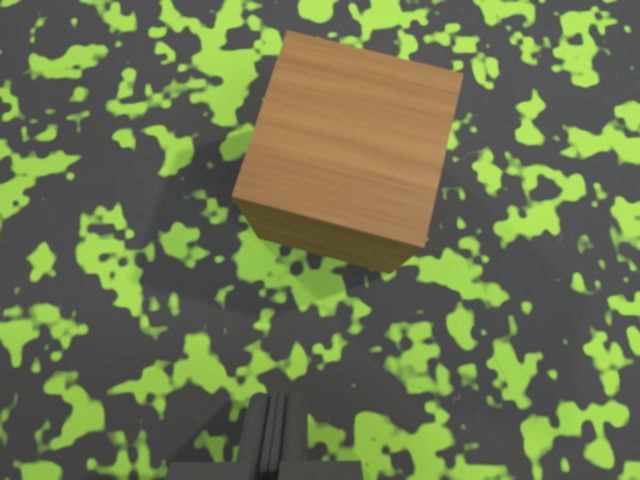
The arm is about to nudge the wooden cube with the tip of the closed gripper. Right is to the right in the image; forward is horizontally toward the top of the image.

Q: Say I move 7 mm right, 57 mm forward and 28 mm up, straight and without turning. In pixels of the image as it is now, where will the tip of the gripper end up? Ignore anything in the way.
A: (302, 176)

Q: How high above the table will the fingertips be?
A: 33 mm

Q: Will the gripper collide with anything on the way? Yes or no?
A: Yes
